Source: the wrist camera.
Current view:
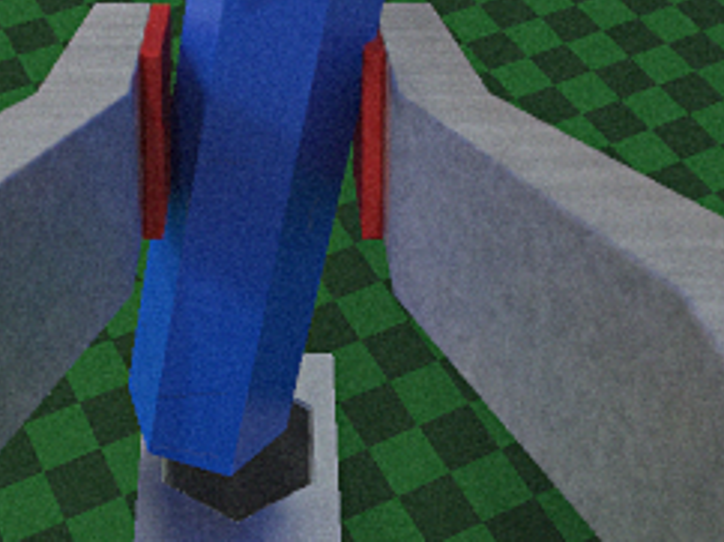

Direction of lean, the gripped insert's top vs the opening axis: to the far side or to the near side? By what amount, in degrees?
far side, 2°

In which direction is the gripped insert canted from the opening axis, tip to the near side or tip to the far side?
near side

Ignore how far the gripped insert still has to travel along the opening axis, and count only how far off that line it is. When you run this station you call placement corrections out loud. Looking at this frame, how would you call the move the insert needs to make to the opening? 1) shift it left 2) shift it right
2

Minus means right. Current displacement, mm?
3 mm

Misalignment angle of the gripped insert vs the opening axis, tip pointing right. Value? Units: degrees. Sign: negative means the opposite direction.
-8

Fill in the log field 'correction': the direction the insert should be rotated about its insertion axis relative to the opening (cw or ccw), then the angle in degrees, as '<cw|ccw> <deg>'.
cw 18

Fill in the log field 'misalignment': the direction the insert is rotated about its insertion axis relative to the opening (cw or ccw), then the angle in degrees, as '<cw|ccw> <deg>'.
ccw 18
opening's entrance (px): (238, 443)
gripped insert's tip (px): (206, 407)
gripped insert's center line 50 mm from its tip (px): (276, 41)
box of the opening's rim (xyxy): [165, 377, 311, 513]
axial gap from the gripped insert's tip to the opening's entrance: 7 mm
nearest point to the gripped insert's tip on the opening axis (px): (238, 405)
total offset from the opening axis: 3 mm
